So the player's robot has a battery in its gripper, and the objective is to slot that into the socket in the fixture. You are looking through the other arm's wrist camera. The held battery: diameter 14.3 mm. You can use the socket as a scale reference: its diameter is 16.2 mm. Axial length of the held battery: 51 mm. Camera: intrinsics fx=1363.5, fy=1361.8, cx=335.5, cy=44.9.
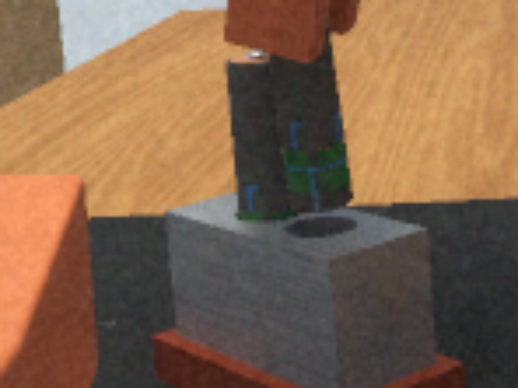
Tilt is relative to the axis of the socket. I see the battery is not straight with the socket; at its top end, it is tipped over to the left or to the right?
It is tipped to the left.
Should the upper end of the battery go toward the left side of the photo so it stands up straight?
No
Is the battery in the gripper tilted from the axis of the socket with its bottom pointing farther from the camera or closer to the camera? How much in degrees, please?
farther, 4°
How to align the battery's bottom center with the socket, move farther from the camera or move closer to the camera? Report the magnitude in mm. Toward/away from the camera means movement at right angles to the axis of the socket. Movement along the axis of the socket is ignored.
Unclear from this view: probably between 5.0 mm closer and 7.0 mm farther. A closer look or another angle would help.
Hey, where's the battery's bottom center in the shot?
(322, 202)
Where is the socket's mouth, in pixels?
(321, 226)
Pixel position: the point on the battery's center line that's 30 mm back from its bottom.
(303, 75)
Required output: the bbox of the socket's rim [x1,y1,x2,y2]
[285, 216, 356, 237]
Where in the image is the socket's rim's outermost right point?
(356, 223)
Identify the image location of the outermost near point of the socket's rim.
(322, 237)
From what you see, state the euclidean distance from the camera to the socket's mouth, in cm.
31.0 cm
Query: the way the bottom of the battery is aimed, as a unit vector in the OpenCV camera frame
[0.13, 0.97, 0.22]
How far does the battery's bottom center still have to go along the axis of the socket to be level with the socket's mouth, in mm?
5.1 mm
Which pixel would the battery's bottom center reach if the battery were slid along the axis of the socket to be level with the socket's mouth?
(323, 224)
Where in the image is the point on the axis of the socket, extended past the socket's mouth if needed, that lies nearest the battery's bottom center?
(319, 204)
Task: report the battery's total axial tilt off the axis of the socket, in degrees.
6°
